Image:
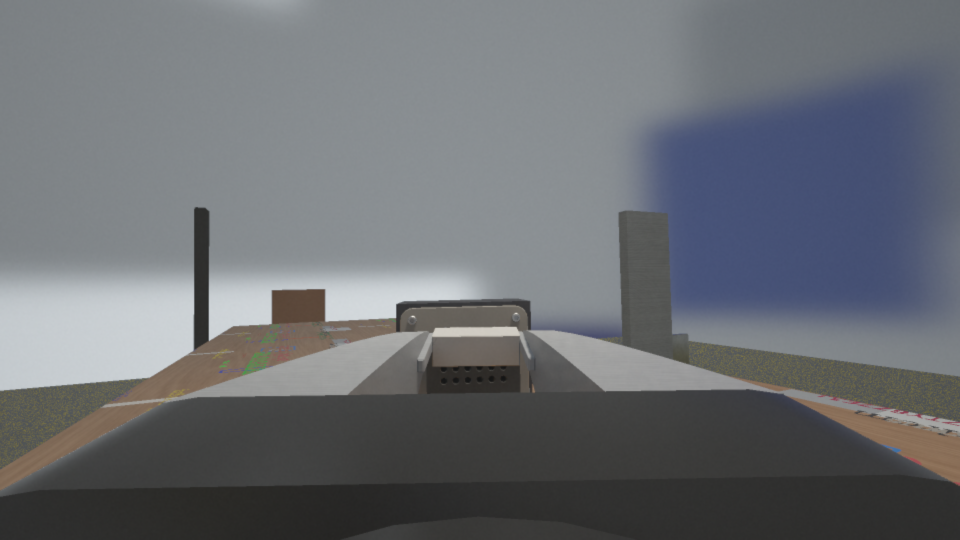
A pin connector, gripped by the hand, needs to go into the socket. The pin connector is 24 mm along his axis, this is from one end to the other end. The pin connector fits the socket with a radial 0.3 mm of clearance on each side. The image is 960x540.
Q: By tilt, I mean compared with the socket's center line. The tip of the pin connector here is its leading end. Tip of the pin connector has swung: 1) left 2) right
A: 2
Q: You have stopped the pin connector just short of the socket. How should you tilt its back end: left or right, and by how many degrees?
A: Right, 4°
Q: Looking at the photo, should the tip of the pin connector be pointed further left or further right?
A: It should be pointed further left.
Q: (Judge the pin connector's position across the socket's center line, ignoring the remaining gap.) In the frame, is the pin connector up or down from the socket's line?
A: It's up from the line in the frame.
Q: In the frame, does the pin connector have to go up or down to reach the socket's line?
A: It has to go down in the frame.
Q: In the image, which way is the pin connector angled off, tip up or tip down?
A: Tip up
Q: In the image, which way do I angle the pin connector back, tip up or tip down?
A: Tip down
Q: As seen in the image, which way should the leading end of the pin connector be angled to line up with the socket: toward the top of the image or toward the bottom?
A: bottom
